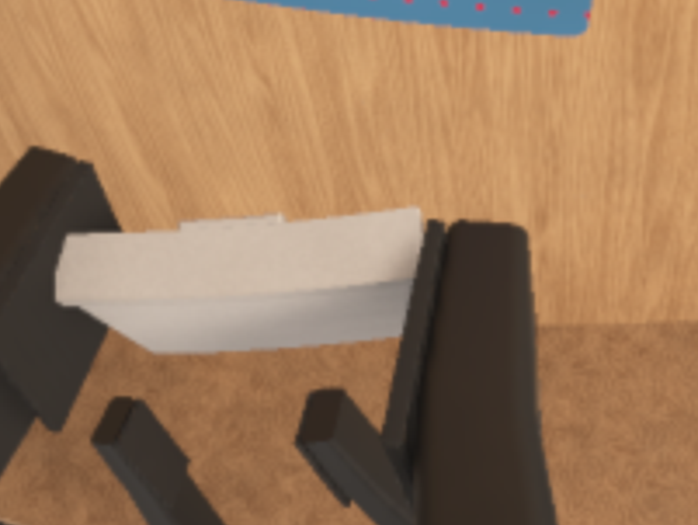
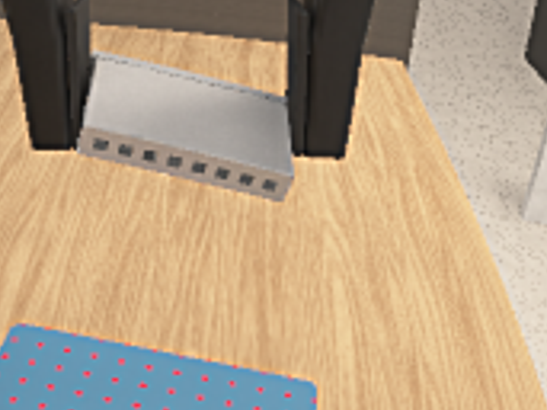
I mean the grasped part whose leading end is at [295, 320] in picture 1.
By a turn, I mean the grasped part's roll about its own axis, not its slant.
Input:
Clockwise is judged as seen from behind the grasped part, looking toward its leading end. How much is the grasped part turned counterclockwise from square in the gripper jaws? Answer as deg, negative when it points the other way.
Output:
15.3
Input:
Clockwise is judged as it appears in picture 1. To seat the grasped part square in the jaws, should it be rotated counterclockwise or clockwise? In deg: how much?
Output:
15.3 degrees clockwise
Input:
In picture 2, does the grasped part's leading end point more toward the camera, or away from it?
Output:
toward
